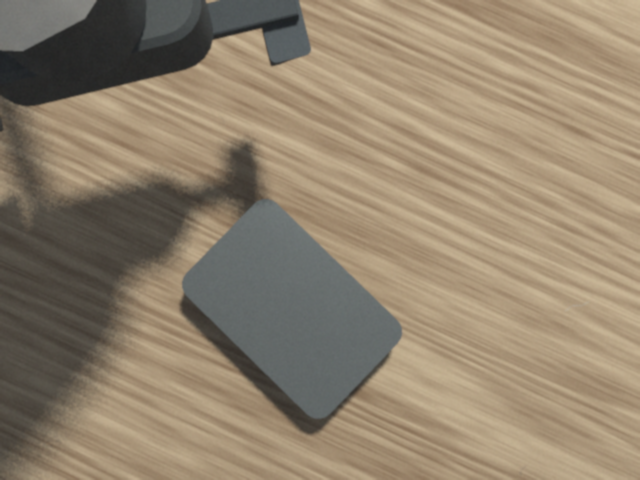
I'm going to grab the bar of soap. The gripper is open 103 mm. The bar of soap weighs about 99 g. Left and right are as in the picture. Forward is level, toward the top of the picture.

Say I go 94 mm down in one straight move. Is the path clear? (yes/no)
no
